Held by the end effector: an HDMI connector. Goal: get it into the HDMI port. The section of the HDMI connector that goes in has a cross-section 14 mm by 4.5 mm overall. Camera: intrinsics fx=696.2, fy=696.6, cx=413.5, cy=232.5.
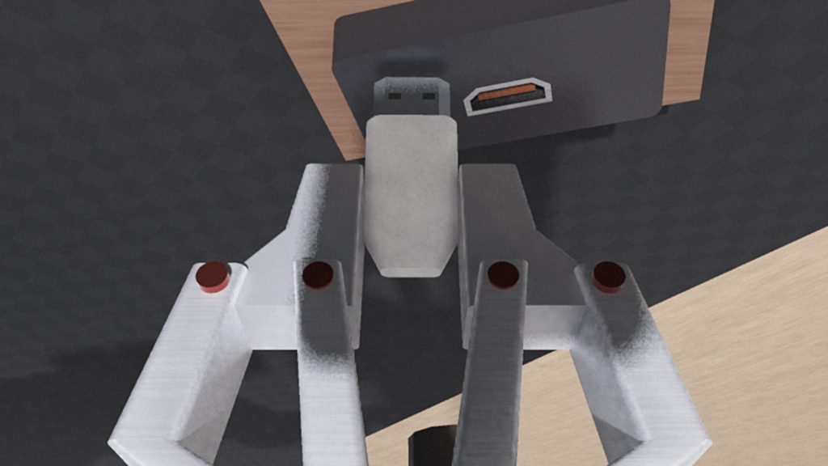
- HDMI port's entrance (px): (507, 96)
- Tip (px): (411, 83)
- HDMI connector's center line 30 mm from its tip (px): (411, 232)
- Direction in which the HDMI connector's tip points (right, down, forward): [0.00, -0.92, 0.39]
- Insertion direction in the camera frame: [-0.02, -0.85, 0.53]
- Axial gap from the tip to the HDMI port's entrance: 2.3 mm
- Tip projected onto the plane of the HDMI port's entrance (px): (411, 74)
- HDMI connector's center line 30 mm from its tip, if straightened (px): (416, 218)
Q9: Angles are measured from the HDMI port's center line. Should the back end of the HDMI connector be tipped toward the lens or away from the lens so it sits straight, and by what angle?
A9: Toward the lens, 9°
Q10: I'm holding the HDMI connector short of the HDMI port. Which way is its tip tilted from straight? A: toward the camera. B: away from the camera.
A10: A
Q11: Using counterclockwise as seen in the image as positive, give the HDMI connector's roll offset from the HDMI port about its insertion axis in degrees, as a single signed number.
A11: -14
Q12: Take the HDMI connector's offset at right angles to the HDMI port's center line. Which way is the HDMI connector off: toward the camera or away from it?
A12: Toward the camera, 8.3 mm.
